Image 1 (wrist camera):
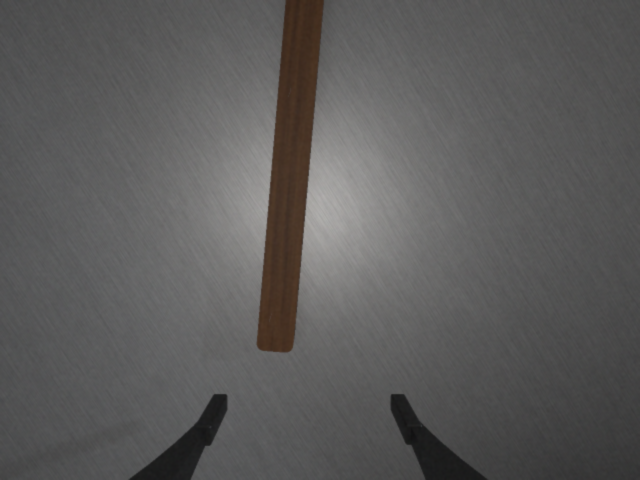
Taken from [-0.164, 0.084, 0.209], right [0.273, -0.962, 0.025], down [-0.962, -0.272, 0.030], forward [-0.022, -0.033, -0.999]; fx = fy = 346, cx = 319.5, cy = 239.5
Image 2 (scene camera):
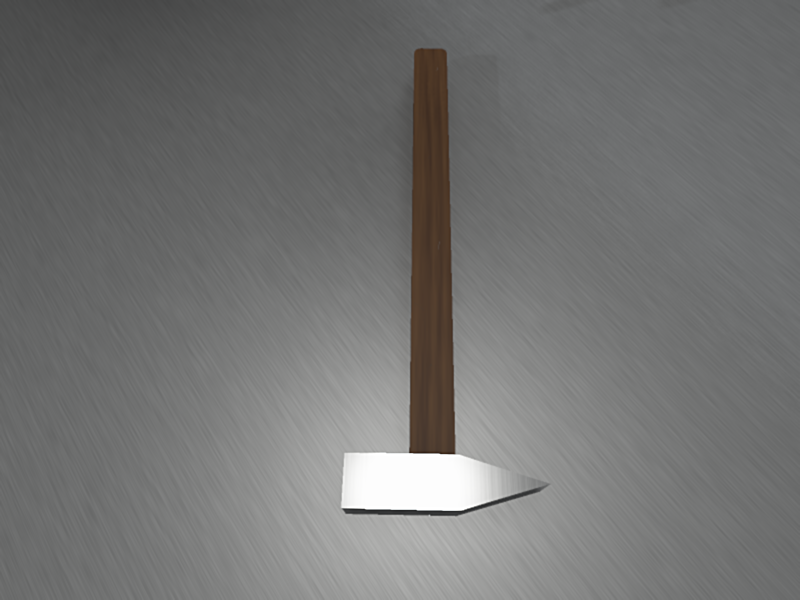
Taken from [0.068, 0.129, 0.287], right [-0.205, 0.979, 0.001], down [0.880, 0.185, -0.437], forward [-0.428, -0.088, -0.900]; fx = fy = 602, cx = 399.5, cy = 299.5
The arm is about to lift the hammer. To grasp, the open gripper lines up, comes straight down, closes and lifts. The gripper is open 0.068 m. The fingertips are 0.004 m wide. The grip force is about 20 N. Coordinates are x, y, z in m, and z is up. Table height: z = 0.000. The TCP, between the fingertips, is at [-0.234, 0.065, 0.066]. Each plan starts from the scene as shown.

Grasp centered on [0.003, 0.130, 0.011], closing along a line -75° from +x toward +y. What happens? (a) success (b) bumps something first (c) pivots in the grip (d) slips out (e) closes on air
a

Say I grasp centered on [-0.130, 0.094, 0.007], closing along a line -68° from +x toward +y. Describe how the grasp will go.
It swings in the fingers, since they grip too far from its center of mass.

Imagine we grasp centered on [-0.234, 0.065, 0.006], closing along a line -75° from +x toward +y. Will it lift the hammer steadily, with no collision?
No

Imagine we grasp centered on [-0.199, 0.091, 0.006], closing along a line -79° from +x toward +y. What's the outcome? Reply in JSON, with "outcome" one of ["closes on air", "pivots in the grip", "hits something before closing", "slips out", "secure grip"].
{"outcome": "pivots in the grip"}

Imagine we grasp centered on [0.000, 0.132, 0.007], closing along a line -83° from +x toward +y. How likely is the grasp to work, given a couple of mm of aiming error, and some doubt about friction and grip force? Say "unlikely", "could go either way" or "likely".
likely

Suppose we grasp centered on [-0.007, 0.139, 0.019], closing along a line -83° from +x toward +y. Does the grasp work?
No.

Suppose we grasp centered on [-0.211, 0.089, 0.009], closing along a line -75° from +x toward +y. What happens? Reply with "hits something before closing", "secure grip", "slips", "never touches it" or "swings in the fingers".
swings in the fingers

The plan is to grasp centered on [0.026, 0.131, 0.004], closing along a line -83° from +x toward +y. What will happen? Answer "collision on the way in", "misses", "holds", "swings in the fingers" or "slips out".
collision on the way in
